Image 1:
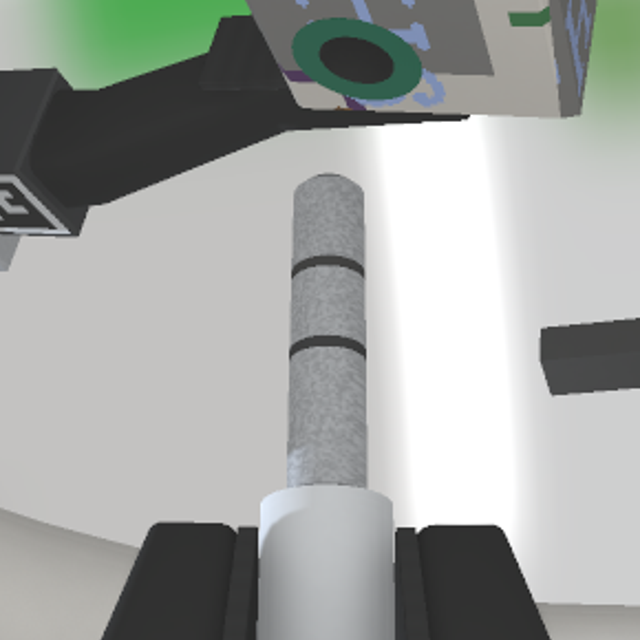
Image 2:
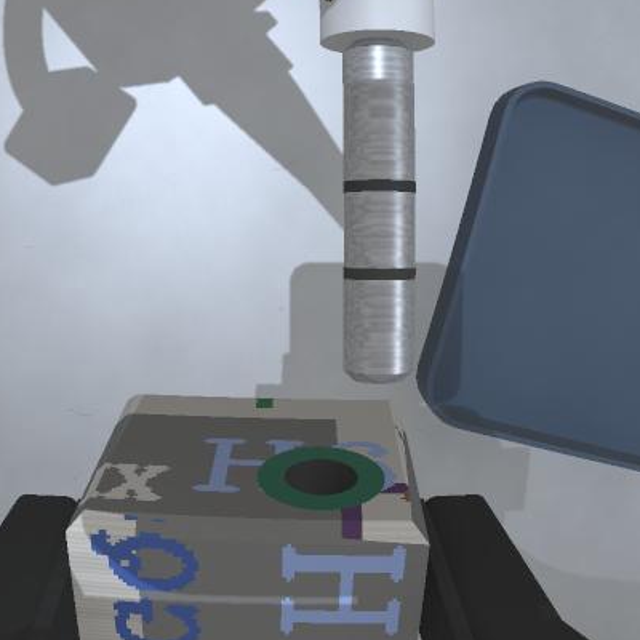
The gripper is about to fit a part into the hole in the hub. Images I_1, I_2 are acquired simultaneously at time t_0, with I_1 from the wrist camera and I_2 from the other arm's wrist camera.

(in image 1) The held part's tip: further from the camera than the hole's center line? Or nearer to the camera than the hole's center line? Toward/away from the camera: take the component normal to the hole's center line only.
further

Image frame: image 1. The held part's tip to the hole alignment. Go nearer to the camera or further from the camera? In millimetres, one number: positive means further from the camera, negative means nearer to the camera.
-4.9

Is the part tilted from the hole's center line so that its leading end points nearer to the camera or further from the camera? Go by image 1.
further

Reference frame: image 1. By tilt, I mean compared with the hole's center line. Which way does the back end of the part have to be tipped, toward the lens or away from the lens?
Away from the lens

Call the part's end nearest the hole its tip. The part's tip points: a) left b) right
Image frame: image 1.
a

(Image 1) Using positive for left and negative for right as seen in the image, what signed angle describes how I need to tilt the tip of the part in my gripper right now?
-12°
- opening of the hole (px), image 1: (356, 60)
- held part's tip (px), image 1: (329, 187)
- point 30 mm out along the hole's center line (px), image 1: (272, 361)
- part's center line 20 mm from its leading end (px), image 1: (327, 390)
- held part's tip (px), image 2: (378, 379)
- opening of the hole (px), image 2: (321, 476)
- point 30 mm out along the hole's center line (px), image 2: (329, 161)
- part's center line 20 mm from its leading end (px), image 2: (379, 153)
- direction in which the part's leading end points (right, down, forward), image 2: [0.00, 1.00, 0.02]
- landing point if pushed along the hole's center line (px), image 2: (371, 484)
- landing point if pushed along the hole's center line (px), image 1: (355, 90)
